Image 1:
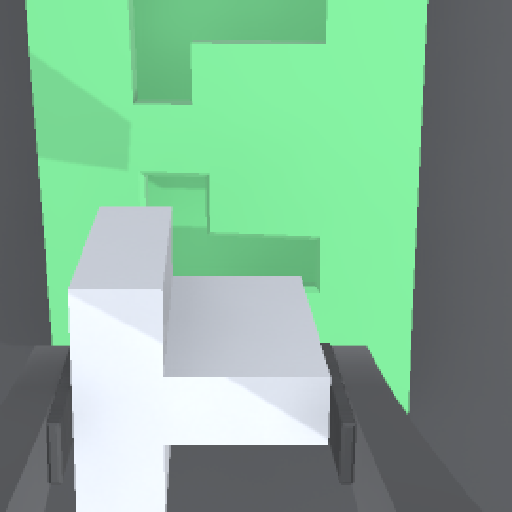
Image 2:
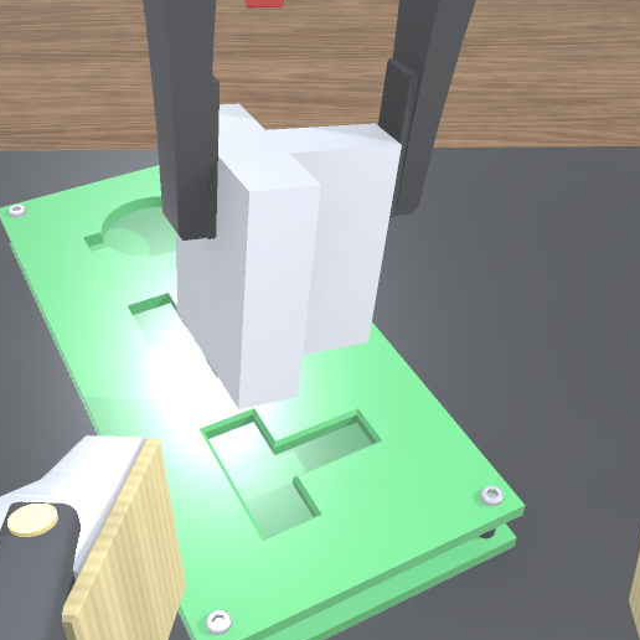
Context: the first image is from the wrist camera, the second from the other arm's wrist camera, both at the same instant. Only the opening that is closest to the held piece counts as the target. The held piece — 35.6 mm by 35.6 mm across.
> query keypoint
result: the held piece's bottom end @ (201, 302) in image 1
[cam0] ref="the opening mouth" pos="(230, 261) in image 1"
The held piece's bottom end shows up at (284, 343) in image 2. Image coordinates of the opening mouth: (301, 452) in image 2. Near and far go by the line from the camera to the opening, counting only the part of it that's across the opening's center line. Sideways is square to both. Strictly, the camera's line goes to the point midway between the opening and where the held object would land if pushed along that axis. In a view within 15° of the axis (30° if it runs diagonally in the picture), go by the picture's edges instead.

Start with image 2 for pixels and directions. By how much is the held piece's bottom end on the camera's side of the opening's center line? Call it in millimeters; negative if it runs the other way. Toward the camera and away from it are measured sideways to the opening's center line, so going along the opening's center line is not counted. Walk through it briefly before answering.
Image 2: leading end at (284, 343), opening at (301, 452)
Image 1: leading end at (201, 302), opening at (230, 261)
Let g be the gap along the axis, d the offset away from image 2's camera, and s the offset to the right in image 2
s ≈ -1.7 mm
In image 2 it looks 23.6 mm out along the axis: 0.65 g + 0.76 d = 23.6
In image 1 it looks 8.9 mm out along the axis: 0.39 g - 0.92 d - 0.01 s = 8.9
Solving: g = 31.8 mm, d = 3.8 mm
Answer: -3.8

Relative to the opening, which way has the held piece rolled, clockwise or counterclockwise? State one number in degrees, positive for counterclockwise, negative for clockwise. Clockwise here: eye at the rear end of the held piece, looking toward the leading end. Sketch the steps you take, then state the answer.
Across its leading end, its midline runs from (205, 357) to (357, 330)
Matched to the opening, that would run from (206, 358) to (356, 329)
So it's rolled about 1° clockwise
Answer: -1

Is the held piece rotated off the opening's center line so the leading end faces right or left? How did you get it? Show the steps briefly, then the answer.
Leading end at (284, 343)
30 mm back along its center line: (296, 213)
If it were straight, that would be at (274, 224)
The difference has a component of 23.5 px right
At about 5.29 px/mm, that's 23.5 / 5.29 = 4.4 mm
Its rear end leans asin(4.4 / 30) = 8° that way, so its leading end points left
Answer: left

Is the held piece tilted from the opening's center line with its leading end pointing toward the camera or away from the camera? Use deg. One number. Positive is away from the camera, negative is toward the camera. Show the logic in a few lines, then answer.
If it were straight, the held piece would be seen about 48° from end-on
It's seen about 56° from end-on
Its rear end leans 56 - 48 = 8° away from the camera, so its leading end points toward the camera
Answer: -8
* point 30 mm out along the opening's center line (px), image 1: (203, 320)
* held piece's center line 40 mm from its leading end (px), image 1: (201, 398)
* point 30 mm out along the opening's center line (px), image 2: (294, 362)
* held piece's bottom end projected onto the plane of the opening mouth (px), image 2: (293, 440)
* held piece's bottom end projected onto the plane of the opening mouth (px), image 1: (229, 242)

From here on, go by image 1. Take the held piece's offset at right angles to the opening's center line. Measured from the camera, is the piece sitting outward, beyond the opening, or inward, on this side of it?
Inward

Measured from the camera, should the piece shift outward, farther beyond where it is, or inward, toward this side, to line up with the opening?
Outward
